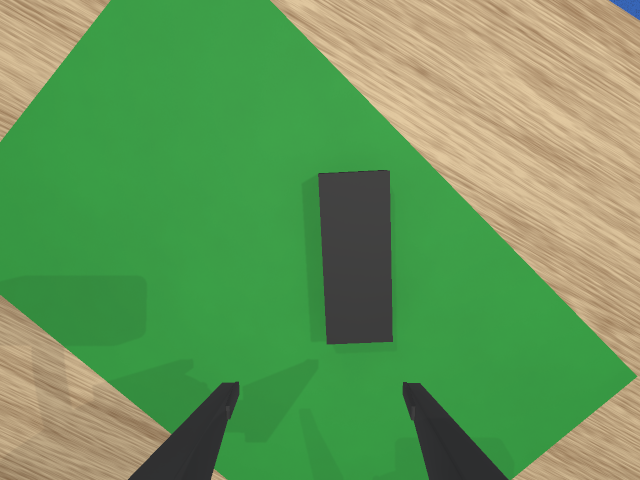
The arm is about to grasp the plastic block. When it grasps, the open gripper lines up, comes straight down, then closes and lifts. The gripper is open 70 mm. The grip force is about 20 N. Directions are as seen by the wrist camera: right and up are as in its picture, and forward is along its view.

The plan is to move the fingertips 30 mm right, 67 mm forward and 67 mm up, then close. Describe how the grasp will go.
It's held firmly, and lifts cleanly.

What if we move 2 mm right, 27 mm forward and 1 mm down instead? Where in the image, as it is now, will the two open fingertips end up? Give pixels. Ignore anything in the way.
(255, 370) and (396, 370)

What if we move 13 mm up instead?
(239, 358) and (402, 358)

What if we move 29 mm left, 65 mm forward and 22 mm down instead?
(212, 384) and (330, 384)

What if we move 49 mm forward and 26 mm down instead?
(257, 401) and (384, 402)
